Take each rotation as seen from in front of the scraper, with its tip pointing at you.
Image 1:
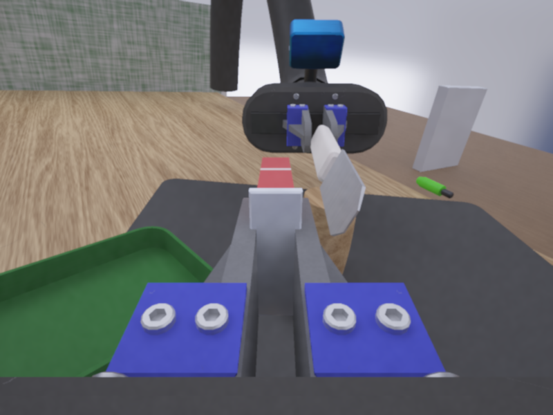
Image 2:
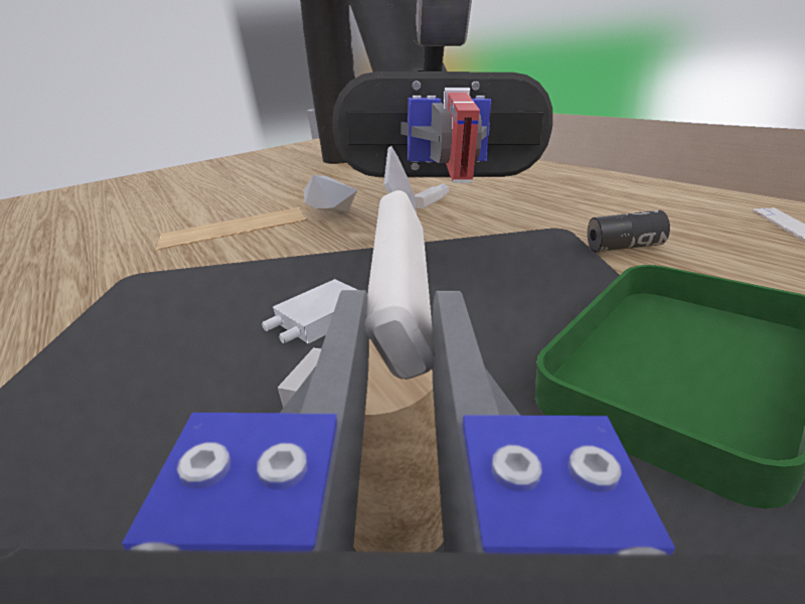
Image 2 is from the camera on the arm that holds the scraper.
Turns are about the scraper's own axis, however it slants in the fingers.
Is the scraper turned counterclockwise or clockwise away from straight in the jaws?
clockwise
